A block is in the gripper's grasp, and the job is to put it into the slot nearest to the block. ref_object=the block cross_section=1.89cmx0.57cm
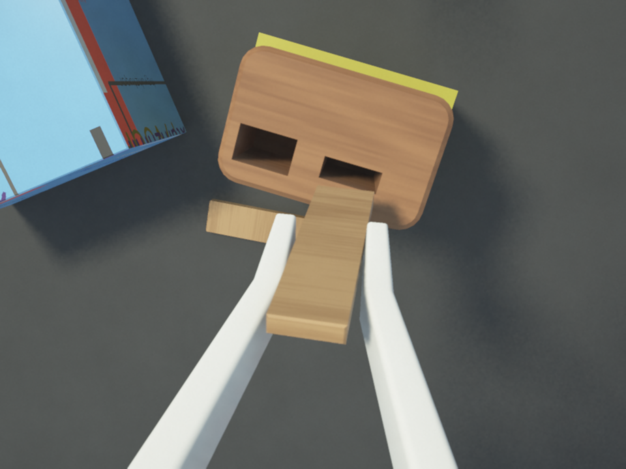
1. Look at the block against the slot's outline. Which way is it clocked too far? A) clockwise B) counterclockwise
B
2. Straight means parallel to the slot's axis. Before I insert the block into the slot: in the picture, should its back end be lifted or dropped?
Lifted
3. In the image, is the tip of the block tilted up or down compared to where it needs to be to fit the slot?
up
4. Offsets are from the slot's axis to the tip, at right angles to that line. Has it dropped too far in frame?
Yes
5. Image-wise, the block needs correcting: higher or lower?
Higher
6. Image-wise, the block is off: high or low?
Low
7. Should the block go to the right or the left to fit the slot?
It should go to the right.
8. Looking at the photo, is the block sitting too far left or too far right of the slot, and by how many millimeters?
Too far left, 1.3 mm
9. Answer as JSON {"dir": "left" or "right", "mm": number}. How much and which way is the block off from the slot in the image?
{"dir": "left", "mm": 1.3}
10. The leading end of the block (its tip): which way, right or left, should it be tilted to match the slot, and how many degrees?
Left, 5.3°
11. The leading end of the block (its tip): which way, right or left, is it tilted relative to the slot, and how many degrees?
Right, 5.3°
